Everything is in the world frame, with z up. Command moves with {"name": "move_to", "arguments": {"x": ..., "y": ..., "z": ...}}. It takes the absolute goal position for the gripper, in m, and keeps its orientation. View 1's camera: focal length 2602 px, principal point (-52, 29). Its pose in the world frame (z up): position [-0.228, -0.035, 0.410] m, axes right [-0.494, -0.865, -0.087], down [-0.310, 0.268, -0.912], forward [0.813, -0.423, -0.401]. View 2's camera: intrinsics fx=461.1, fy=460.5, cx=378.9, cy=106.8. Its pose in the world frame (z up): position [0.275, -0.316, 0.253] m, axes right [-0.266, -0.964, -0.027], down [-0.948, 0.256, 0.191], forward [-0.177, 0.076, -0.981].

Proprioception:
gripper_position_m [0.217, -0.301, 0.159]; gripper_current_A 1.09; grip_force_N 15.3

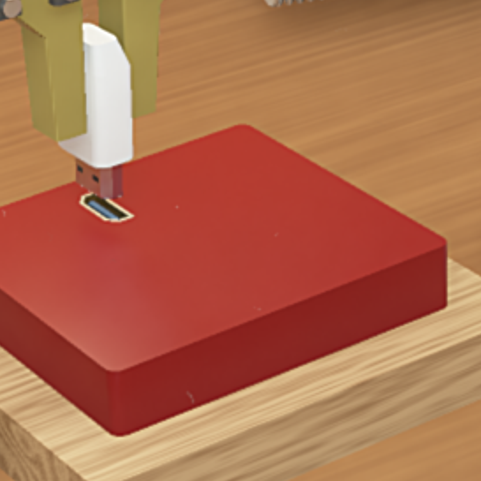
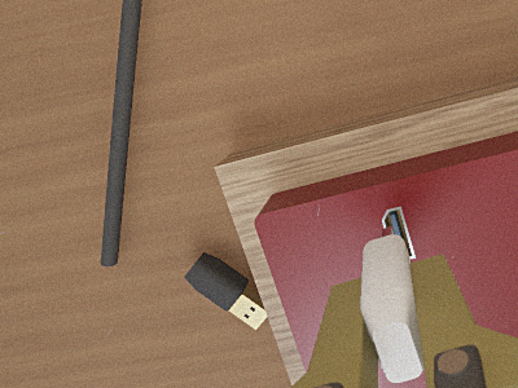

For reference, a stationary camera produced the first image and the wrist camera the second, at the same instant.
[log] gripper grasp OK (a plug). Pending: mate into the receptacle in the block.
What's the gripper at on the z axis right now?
0.159 m
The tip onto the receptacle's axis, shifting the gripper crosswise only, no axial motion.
{"name": "move_to", "arguments": {"x": 0.218, "y": -0.303, "z": 0.159}}
